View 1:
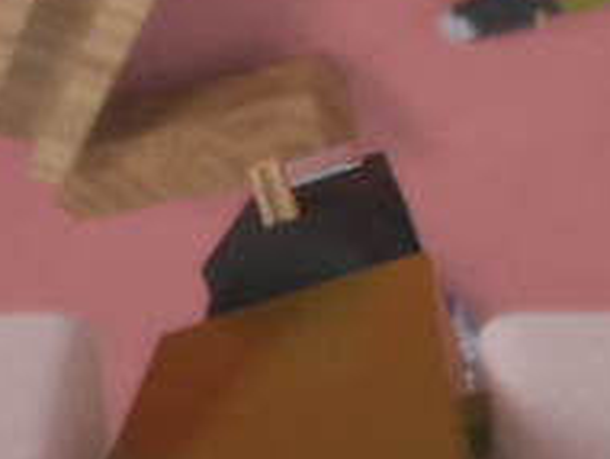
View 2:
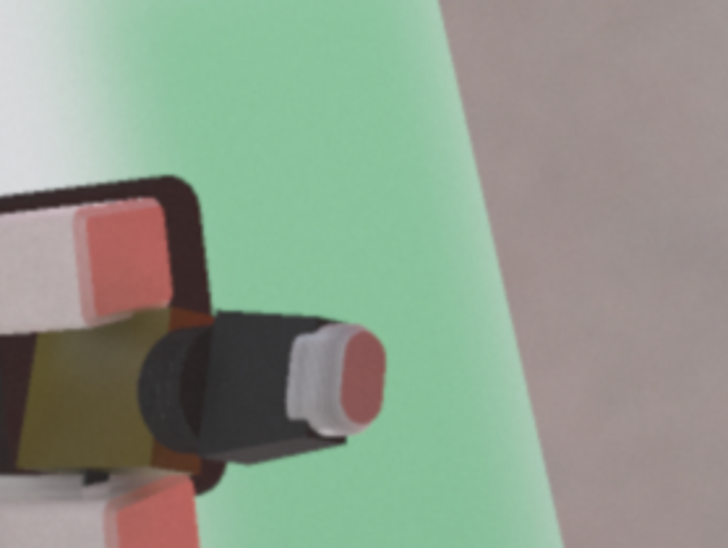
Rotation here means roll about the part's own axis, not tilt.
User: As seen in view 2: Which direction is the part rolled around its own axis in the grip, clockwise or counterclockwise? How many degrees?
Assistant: 18.8° clockwise
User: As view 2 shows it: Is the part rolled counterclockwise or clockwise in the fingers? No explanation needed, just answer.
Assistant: clockwise
